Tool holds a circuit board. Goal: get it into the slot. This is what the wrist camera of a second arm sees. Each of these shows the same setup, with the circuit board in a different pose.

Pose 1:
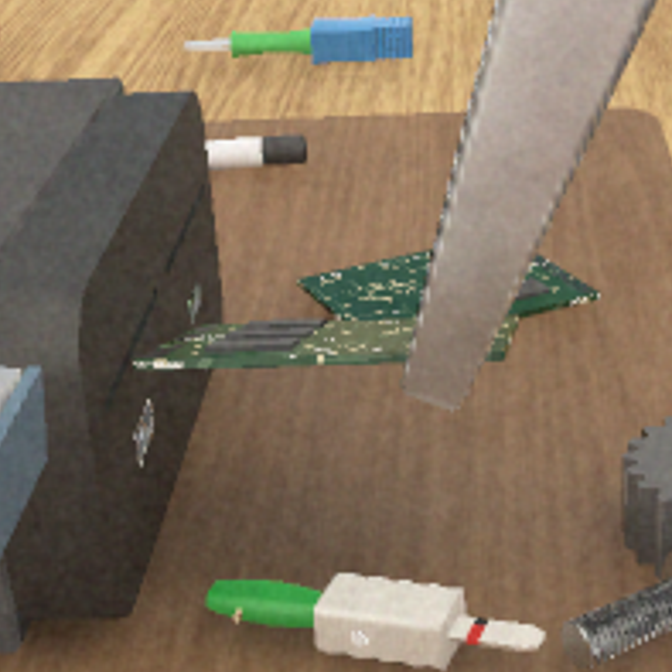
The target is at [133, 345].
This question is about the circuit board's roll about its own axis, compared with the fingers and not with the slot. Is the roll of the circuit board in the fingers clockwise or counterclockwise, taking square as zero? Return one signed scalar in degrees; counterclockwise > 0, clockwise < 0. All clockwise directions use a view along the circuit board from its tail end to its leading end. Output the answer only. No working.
0
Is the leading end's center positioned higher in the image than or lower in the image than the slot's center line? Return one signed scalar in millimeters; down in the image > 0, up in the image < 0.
0.1
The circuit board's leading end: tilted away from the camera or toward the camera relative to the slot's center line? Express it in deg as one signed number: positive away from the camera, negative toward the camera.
3
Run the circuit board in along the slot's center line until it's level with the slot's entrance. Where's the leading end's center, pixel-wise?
[136, 346]

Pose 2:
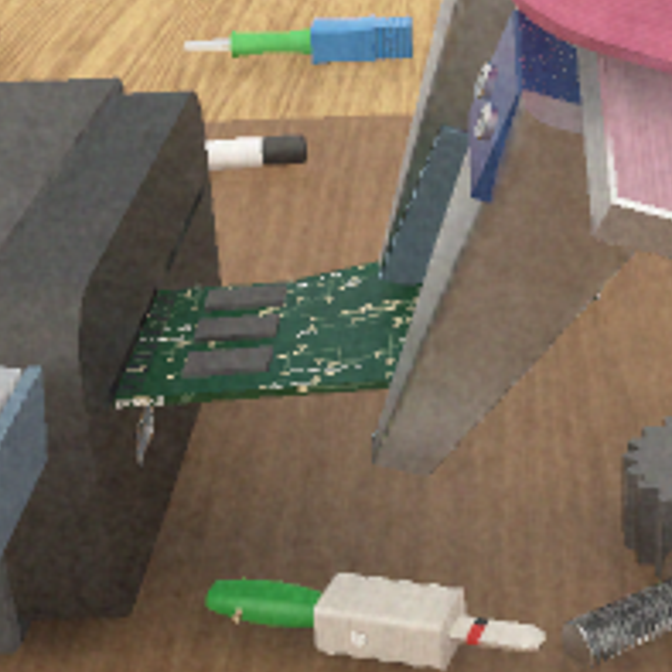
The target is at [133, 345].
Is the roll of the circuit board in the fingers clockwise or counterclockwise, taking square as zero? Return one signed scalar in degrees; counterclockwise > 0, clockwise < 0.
-22
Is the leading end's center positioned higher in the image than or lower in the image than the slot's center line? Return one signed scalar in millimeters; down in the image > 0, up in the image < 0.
-0.1
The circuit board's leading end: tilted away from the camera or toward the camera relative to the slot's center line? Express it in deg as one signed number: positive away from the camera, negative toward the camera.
-1
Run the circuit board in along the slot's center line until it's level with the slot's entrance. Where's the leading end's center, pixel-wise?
[133, 345]

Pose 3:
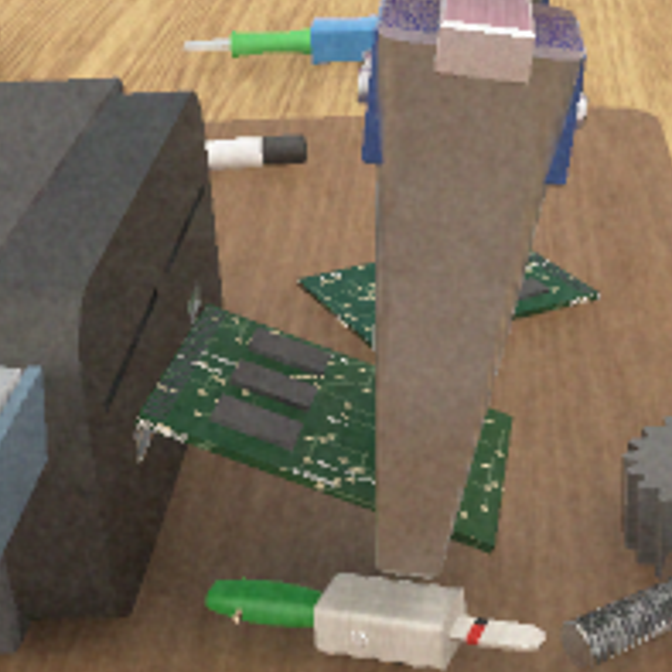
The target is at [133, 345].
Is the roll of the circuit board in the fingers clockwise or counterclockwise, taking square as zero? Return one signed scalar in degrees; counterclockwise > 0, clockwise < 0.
0
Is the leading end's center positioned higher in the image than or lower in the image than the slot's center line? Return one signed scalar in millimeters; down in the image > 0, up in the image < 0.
2.4
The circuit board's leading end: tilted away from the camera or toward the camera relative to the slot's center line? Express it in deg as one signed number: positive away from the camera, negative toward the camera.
-5
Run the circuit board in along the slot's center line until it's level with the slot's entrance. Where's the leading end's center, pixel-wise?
[124, 360]

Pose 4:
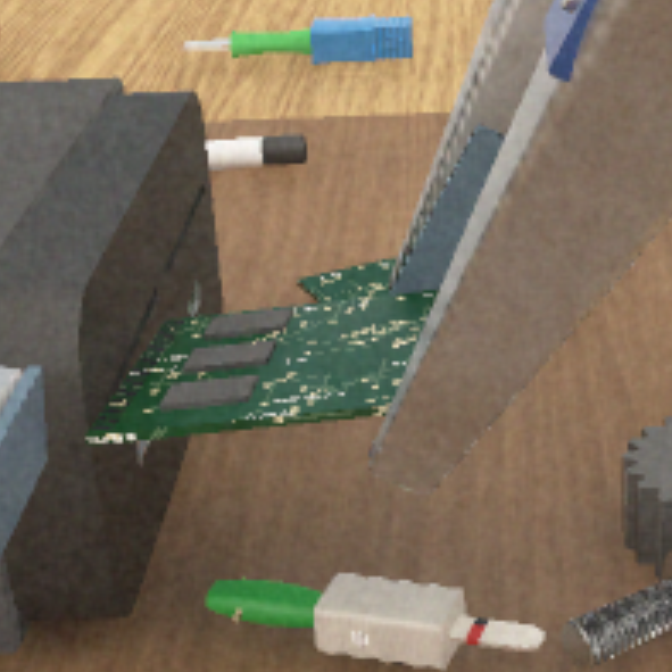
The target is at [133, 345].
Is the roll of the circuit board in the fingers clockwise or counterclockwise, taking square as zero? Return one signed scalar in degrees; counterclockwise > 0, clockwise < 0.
-8
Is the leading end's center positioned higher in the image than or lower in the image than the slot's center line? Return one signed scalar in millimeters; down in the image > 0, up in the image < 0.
5.2
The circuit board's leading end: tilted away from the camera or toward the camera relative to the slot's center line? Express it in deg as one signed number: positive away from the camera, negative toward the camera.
7
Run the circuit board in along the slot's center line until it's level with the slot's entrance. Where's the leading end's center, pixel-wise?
[115, 378]

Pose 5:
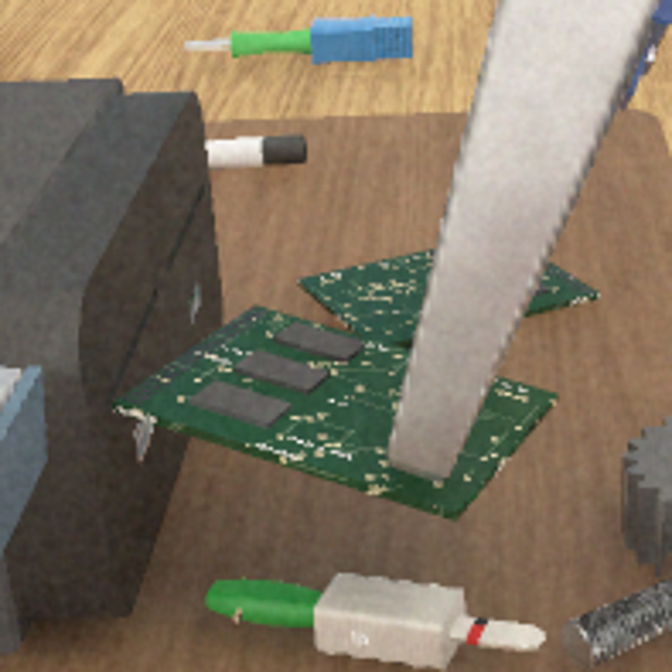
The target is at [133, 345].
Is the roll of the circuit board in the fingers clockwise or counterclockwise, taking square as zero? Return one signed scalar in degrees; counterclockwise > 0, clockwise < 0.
25
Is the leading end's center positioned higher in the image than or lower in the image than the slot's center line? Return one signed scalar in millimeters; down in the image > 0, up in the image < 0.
1.6
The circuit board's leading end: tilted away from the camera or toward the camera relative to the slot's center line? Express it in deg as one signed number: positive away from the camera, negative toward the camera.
16
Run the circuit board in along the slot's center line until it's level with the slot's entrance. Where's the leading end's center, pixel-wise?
[129, 355]

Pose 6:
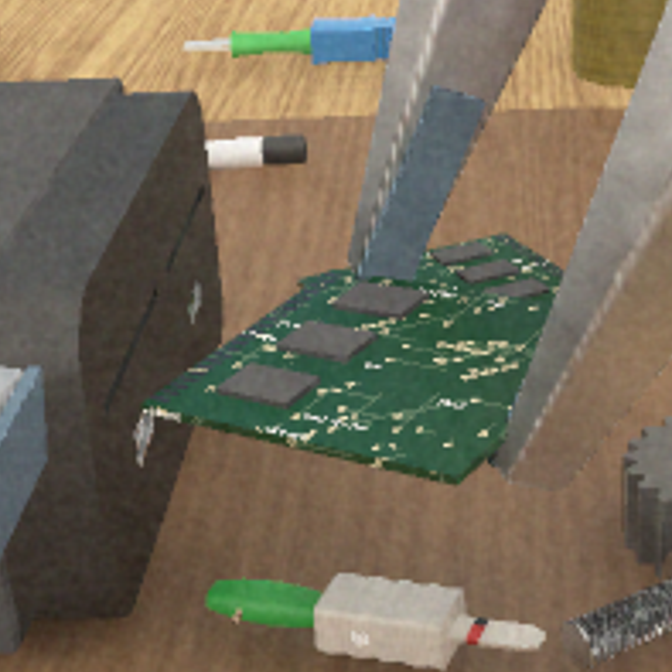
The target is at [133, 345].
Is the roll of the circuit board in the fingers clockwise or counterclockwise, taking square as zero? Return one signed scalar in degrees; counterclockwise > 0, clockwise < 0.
-9
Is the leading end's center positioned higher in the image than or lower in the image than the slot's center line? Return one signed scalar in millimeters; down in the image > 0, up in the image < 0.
-1.0
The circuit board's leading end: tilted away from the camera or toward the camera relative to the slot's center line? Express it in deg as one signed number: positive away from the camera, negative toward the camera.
33
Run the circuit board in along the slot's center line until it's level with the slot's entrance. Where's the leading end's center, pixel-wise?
[112, 340]

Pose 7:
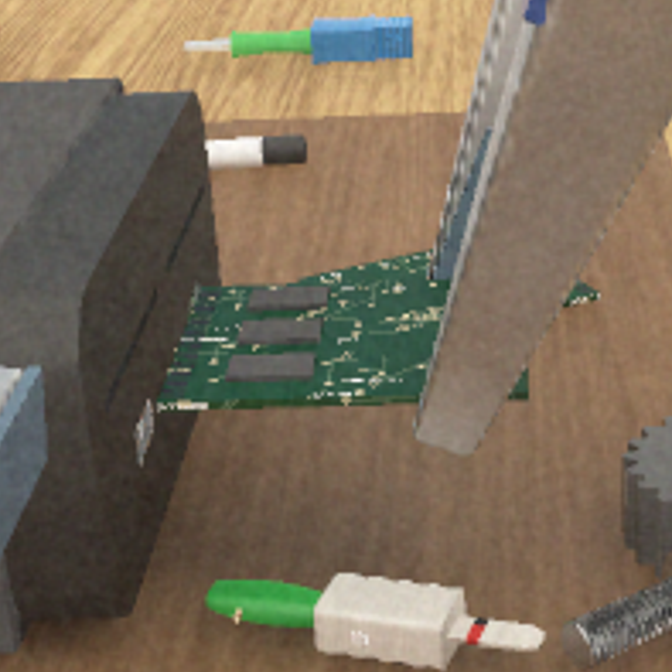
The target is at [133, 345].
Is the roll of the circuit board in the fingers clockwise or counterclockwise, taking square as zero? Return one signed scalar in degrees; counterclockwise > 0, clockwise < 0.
0
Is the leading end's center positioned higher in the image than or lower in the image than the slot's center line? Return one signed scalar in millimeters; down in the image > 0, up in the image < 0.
0.0
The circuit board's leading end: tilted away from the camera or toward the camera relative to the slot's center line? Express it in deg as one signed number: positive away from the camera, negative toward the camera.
0
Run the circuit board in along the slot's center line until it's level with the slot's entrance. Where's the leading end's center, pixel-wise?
[133, 345]

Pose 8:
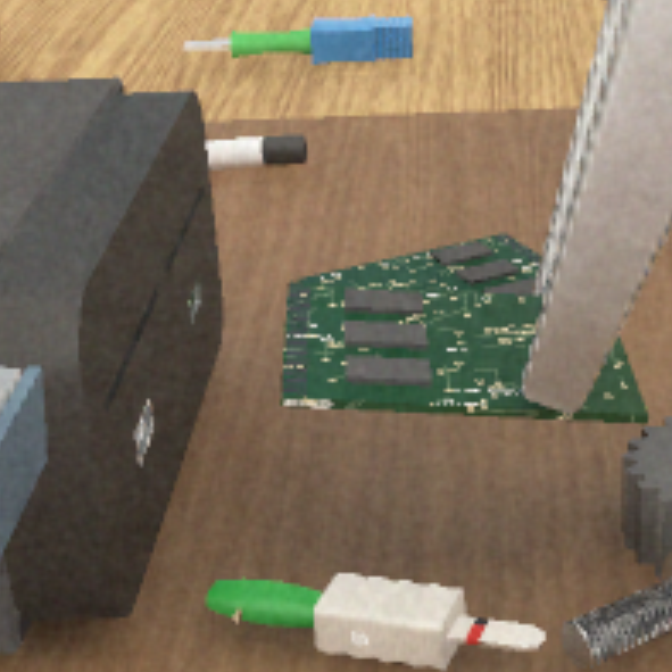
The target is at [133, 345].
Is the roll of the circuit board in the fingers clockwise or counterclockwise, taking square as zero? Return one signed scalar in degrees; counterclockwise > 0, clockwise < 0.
19
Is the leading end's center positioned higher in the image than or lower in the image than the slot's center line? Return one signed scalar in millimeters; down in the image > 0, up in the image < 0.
-0.3
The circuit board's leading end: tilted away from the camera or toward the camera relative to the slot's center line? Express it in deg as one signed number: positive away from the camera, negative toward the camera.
-7
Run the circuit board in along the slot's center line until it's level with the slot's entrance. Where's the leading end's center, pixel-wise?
[132, 344]
